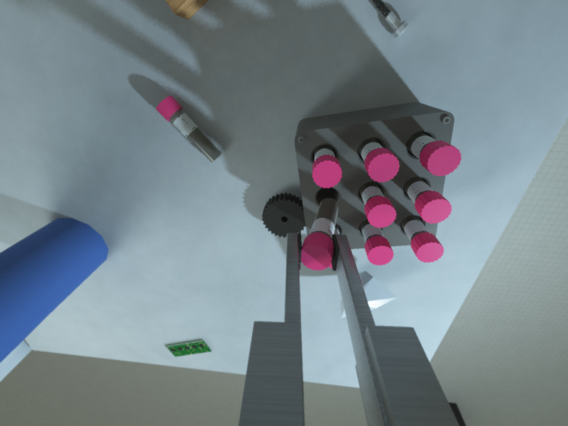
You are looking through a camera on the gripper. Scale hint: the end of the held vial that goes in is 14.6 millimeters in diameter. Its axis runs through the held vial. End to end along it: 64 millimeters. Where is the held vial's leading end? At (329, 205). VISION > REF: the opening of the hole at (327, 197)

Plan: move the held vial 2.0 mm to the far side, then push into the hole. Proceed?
No. That move goes the wrong way. Tilt the held vial's rear end 10.4° right and 2.4° to the far side, pivoting on its leading end. Move the held vial 2.0 mm to the near side. Then push it straight in.
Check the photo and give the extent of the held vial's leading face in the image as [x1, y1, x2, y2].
[320, 198, 337, 213]
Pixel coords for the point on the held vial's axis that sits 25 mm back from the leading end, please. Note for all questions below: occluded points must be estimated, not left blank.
(324, 222)
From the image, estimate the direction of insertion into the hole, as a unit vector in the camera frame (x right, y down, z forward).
[0.09, -0.49, 0.86]
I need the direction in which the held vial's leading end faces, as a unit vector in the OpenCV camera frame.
[0.27, -0.47, 0.84]
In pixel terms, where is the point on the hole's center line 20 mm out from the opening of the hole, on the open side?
(329, 209)
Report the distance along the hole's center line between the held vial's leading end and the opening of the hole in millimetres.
11.0 mm
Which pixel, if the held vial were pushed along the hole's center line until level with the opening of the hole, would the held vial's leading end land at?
(328, 199)
